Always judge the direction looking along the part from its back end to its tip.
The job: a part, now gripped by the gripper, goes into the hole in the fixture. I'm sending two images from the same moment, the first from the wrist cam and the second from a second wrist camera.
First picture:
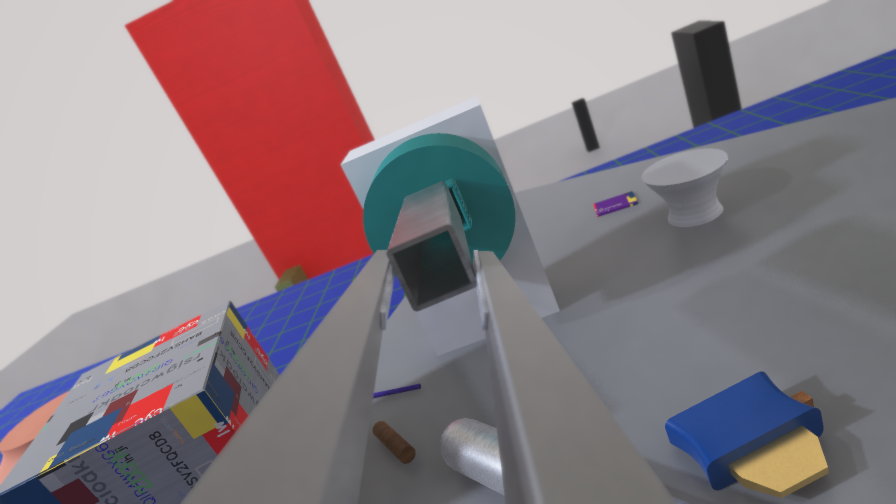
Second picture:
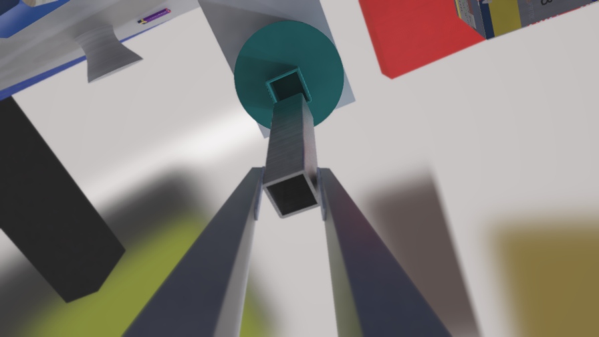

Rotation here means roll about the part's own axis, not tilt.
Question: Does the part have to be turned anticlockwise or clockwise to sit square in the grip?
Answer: clockwise
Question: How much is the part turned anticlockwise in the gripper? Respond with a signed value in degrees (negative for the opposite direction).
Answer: 24
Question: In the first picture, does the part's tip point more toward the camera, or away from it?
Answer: away
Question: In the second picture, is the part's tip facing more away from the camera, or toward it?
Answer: away
